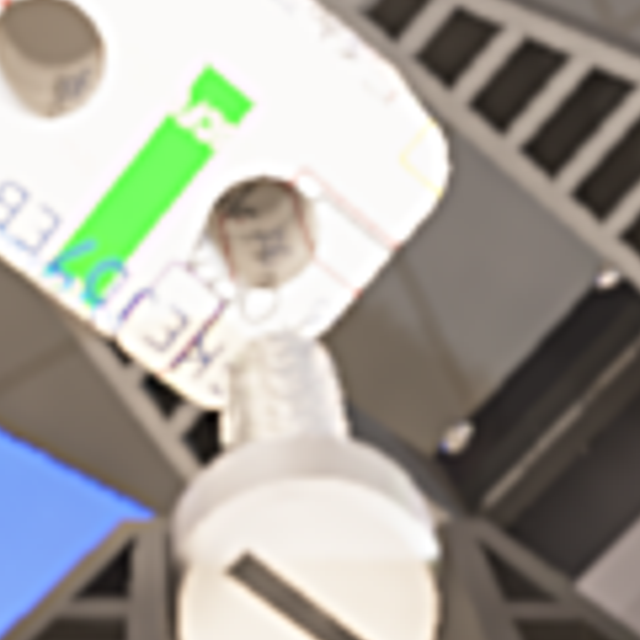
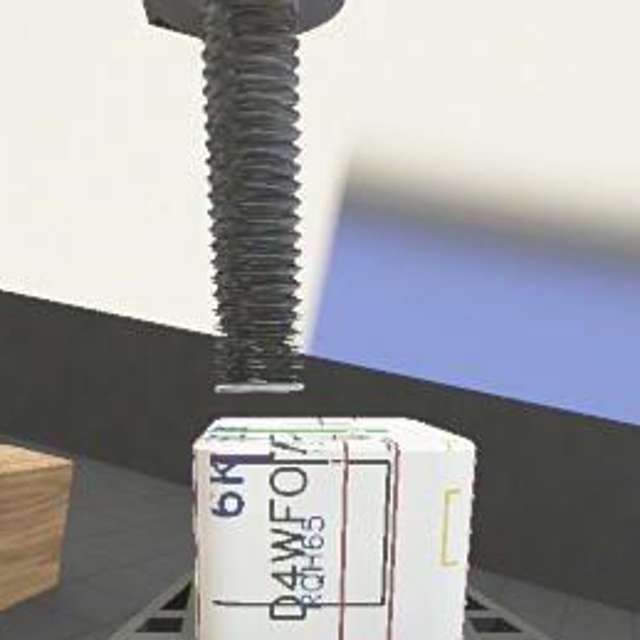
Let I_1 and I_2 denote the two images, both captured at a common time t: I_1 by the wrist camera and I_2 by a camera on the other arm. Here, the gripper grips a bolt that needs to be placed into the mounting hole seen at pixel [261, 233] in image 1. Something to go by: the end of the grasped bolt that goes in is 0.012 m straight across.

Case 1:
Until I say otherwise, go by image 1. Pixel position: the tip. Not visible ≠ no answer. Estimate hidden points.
(278, 378)
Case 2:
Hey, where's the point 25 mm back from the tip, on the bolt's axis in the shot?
(289, 469)
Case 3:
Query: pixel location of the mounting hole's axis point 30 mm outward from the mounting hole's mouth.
(284, 320)
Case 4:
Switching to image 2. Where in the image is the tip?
(259, 391)
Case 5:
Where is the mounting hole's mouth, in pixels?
(328, 436)
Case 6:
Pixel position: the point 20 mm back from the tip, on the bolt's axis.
(255, 226)
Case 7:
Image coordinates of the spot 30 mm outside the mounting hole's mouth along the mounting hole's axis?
(333, 211)
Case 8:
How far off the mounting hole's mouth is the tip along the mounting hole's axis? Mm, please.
6.6 mm
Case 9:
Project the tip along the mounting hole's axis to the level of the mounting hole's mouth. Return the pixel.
(259, 443)
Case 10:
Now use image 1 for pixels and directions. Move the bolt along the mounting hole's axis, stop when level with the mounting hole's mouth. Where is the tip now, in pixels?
(273, 358)
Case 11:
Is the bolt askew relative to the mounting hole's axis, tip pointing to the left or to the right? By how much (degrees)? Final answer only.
2.1° right
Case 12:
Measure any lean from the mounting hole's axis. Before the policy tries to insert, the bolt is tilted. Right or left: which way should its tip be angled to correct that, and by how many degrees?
Left, 2.1 degrees
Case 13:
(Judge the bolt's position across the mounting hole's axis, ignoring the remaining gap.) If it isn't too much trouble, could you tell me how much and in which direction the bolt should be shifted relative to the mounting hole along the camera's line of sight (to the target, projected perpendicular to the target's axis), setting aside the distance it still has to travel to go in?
14.0 mm toward the camera
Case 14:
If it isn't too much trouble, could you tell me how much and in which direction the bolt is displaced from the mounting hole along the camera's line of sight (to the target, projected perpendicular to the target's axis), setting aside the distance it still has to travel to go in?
14.0 mm away from the camera
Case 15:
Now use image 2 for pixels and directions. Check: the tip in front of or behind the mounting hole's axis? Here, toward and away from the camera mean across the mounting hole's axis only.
In front
